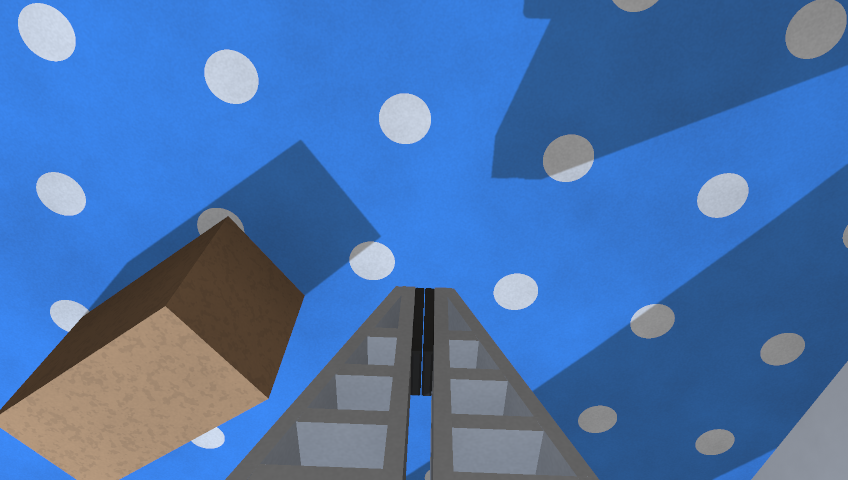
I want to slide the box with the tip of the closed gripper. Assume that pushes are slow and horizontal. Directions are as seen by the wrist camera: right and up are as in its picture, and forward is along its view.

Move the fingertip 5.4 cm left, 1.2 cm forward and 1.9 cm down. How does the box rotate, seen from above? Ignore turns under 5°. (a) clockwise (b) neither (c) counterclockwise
b

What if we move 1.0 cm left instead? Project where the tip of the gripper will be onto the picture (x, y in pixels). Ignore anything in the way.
(386, 307)

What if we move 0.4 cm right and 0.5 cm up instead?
(439, 286)

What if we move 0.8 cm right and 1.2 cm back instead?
(460, 314)

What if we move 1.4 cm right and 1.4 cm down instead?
(480, 364)

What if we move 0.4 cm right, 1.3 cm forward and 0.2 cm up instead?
(439, 294)
